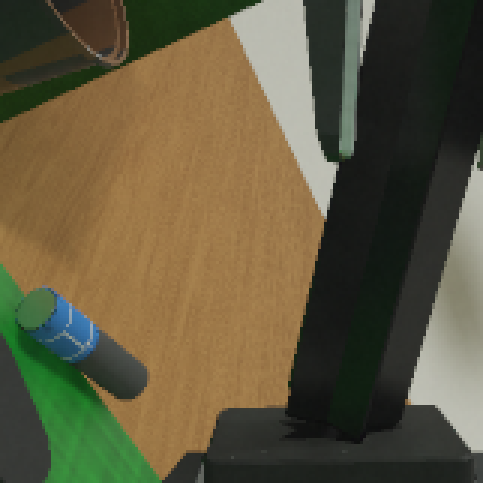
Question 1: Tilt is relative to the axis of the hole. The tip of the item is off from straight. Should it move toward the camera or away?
toward
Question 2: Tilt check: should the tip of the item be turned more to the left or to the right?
right
